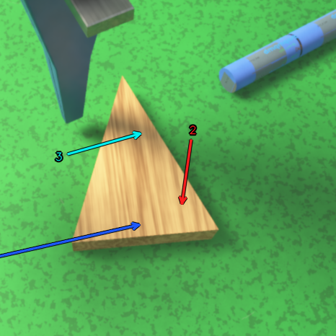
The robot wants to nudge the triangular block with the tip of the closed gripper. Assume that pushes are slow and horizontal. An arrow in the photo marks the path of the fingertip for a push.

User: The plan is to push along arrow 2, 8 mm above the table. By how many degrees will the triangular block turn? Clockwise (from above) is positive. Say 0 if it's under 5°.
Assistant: 15

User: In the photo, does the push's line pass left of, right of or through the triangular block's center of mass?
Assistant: Right of it

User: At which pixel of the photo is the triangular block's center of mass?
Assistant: [135, 183]
